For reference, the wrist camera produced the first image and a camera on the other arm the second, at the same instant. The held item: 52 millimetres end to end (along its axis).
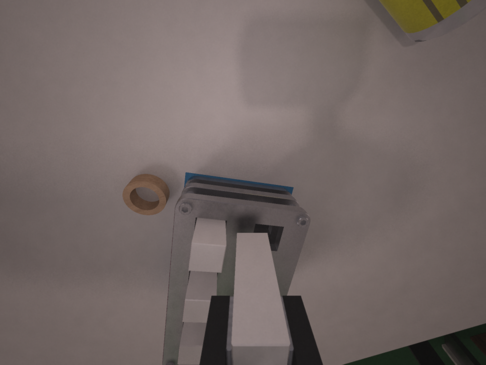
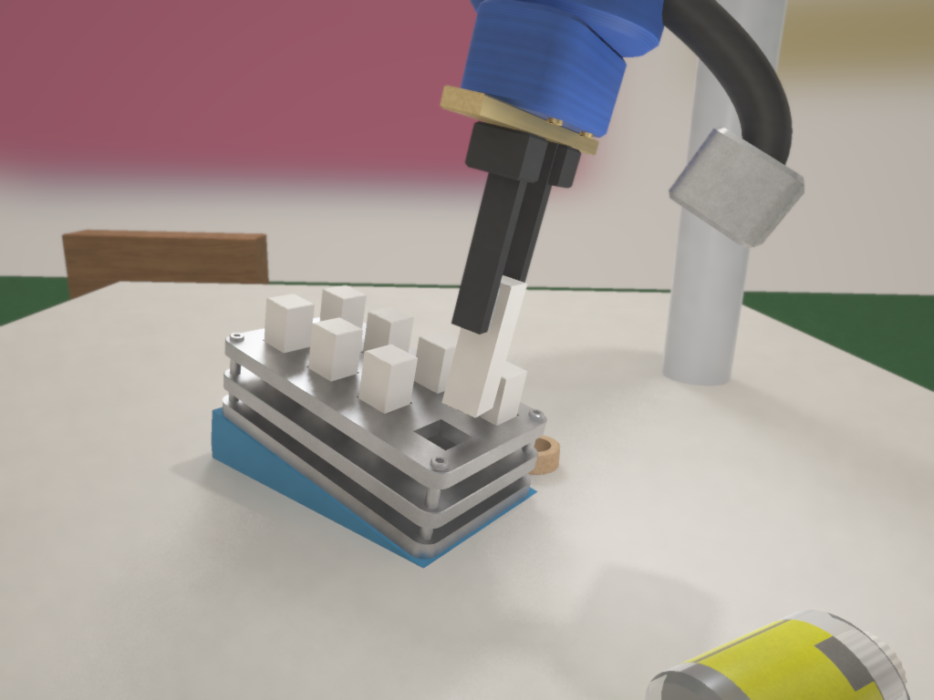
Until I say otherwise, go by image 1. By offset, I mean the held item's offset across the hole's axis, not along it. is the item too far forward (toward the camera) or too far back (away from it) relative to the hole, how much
too far forward, 5.8 mm
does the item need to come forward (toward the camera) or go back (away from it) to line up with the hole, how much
back, 5.8 mm
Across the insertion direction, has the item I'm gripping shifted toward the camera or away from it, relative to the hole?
It has shifted toward the camera.
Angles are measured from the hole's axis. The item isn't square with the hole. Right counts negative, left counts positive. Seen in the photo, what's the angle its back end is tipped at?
5°
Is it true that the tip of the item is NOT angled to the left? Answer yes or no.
yes
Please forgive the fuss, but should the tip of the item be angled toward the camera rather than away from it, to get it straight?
Yes
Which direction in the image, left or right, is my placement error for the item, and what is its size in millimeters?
Left, 8.7 mm
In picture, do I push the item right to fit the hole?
Yes
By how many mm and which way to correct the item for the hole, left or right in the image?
8.7 mm right
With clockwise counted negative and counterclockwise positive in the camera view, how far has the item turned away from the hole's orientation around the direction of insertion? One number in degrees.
+10°
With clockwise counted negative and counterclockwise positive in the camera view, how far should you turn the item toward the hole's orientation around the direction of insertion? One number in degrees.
-10°
